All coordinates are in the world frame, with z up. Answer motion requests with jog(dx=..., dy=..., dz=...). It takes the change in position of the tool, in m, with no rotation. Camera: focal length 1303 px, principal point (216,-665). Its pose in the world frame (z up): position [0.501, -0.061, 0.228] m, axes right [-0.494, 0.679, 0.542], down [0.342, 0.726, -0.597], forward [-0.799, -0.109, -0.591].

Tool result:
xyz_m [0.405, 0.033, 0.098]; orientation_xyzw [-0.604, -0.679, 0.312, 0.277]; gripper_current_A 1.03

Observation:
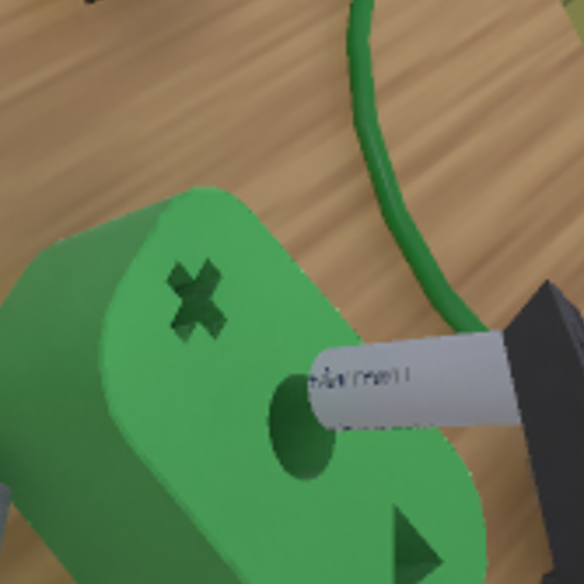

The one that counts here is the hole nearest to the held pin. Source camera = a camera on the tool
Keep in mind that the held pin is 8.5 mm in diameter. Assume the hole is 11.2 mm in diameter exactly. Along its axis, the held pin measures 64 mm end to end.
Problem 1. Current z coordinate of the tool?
0.098
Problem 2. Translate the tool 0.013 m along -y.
jog(dx=0.000, dy=-0.013, dz=0.000)
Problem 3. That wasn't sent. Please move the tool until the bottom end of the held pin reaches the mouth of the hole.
jog(dx=0.001, dy=0.004, dz=-0.010)
